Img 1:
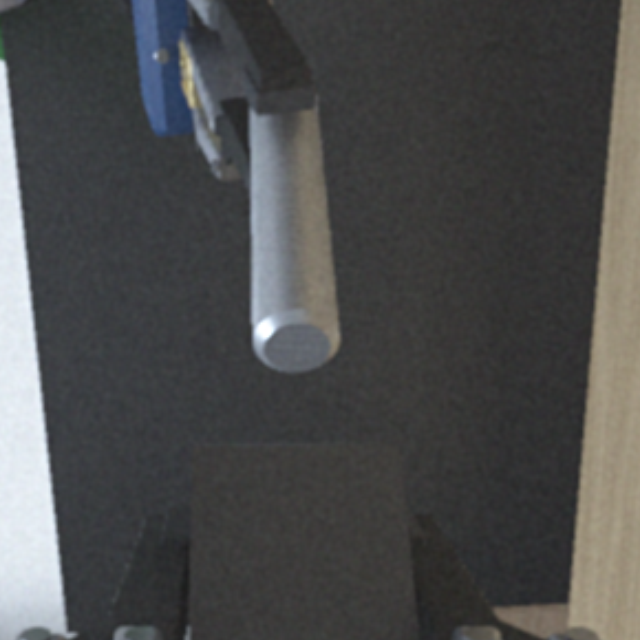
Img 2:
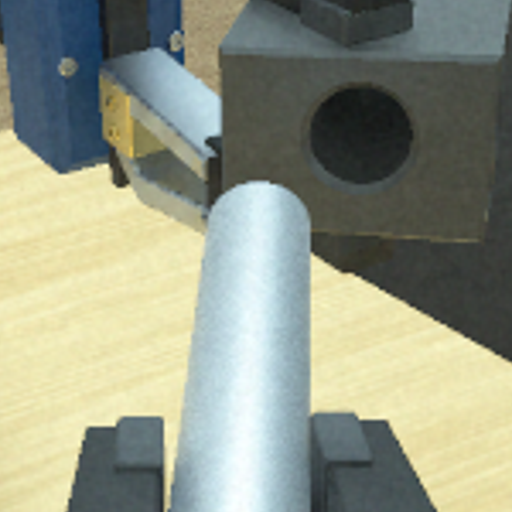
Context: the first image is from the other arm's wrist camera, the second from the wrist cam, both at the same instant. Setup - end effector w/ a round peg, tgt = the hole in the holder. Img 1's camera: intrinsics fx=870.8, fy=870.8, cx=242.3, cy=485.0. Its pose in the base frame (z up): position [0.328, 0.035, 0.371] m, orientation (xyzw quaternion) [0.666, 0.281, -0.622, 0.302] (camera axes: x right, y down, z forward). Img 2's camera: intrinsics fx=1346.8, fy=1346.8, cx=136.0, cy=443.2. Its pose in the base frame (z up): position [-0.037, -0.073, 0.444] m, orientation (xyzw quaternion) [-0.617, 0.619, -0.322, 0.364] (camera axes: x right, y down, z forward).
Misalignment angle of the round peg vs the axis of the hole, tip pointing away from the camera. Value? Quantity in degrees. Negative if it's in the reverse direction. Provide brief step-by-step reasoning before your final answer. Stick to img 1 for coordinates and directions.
Tip at (296, 348)
50 mm back along its center line: (289, 203)
If it were straight, that would be at (289, 176)
The difference has a component of 25.8 px away from the camera
At about 3.13 px/mm, that's 25.8 / 3.13 = 8.2 mm
Its back end leans asin(8.2 / 50) = 9° that way, so its tip points towards the camera
Answer: -9
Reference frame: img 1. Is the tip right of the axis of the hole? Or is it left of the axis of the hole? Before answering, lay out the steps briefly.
Tip at (296, 348), hole at (279, 505)
Gap along the axis ≈ 30.4 mm
Pushed straight in, it lands at (302, 475)
Its miss has a component of 24.4 px right
Scale that way ≈ 4.96 px/mm
Offset = 24.4 / 4.96 = 4.9 mm
Answer: right
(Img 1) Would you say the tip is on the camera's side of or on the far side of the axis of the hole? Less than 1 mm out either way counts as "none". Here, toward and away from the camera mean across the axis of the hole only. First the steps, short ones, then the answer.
Img 1: tip at (296, 348), hole at (279, 505)
Img 2: tip at (258, 225), hole at (359, 139)
Let g be the gap along the axis, d the offset away from img 1's camera, and s the offset to the right in img 1
s ≈ 4.9 mm
In img 1 it looks 33.1 mm out along the axis: 0.9 g - 0.44 d + 0.01 s = 33.1
In img 2 it looks -11.8 mm across the axis (right is positive): 0.98 d + 0.21 s = -11.8
Solving: g = 30.3 mm, d = -13.1 mm
Answer: camera's side
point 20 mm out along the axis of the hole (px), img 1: (276, 423)
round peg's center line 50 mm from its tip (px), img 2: (248, 379)
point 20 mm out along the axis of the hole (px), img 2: (343, 183)
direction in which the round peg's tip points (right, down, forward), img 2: [0.10, -0.59, 0.80]
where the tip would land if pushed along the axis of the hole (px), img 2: (289, 155)
